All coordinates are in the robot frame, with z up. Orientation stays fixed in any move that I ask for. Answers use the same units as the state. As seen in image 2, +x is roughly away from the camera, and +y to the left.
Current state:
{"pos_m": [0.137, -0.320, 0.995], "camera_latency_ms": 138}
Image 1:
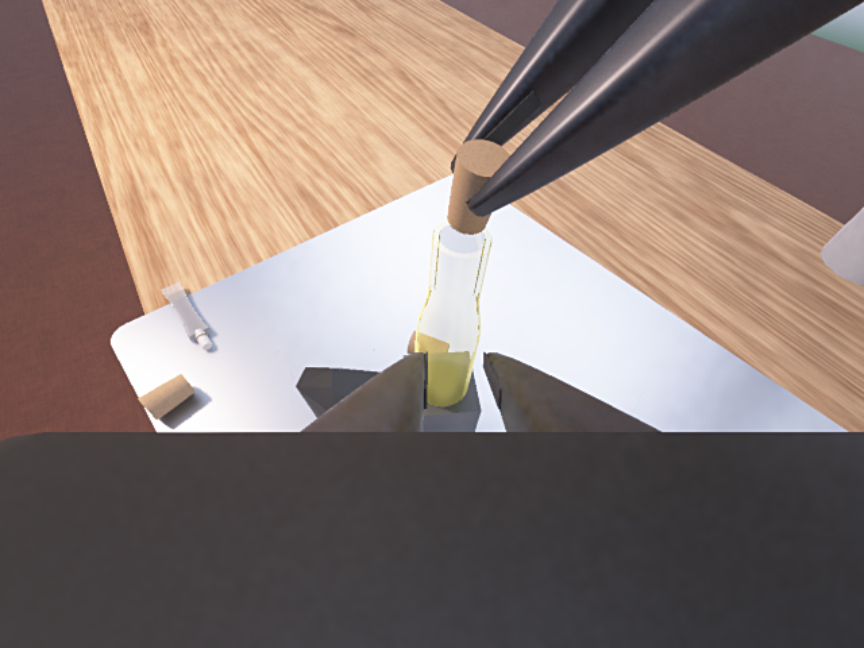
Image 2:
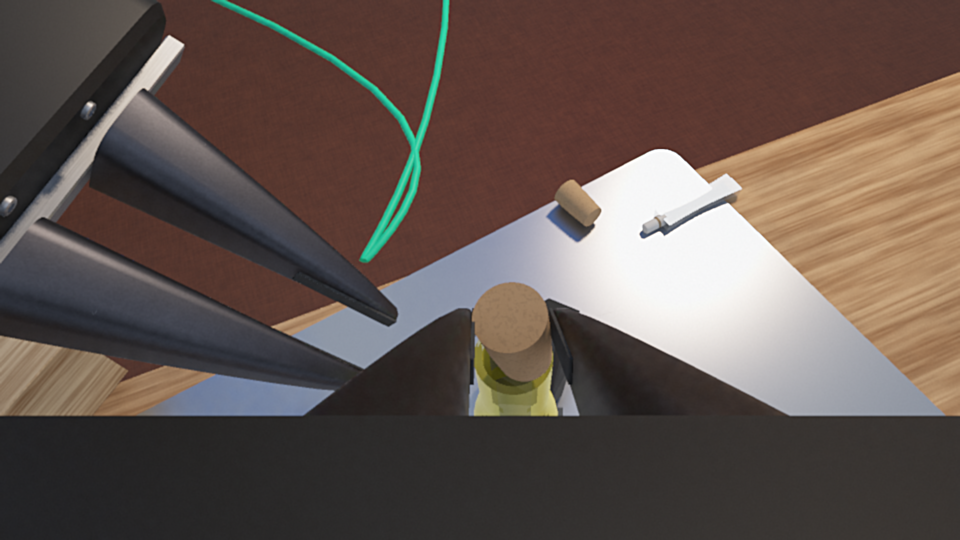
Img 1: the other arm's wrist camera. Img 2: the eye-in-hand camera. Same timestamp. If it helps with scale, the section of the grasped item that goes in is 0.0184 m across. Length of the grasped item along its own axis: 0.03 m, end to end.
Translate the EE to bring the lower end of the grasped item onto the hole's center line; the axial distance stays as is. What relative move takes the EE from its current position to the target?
[0.002, 0.004, 0.000]
